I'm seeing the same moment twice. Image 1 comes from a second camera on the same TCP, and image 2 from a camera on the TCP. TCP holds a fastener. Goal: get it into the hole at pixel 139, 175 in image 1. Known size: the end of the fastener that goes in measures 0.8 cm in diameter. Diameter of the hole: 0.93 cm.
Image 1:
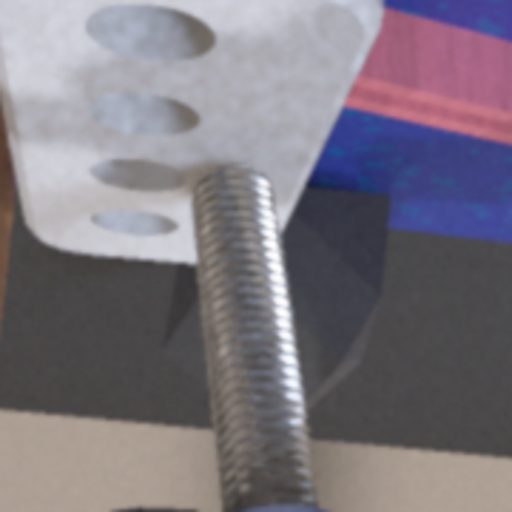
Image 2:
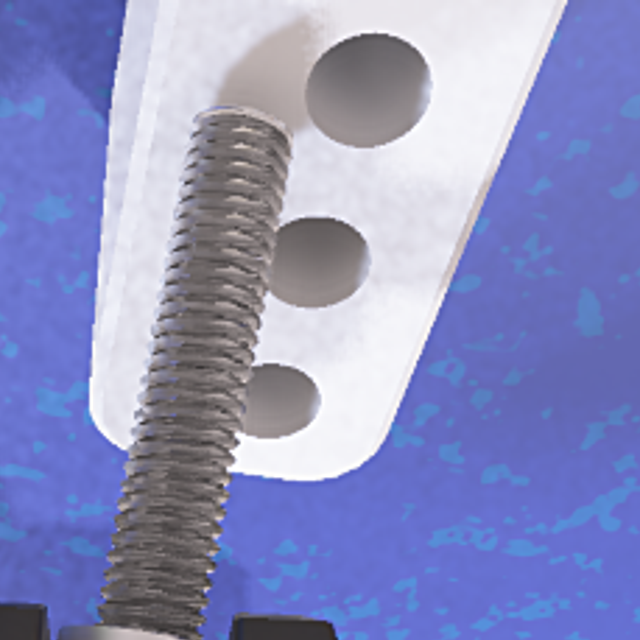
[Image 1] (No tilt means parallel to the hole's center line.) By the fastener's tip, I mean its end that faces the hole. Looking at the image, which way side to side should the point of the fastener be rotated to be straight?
Right
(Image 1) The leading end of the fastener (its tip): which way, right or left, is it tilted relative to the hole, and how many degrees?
Left, 6°
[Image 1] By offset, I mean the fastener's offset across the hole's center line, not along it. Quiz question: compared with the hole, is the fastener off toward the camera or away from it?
Toward it
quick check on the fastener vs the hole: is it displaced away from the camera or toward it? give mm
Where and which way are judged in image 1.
toward the camera, 3 mm
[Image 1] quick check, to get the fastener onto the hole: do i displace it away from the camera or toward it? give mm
away from the camera, 3 mm
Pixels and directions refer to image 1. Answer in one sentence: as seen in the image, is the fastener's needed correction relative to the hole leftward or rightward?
Its needed correction is leftward.
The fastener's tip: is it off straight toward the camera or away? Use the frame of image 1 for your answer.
Away, by 29°.
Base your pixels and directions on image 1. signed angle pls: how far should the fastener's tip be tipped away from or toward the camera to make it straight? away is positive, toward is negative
-29°
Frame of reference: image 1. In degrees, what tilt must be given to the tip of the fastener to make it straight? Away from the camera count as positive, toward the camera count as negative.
-29°
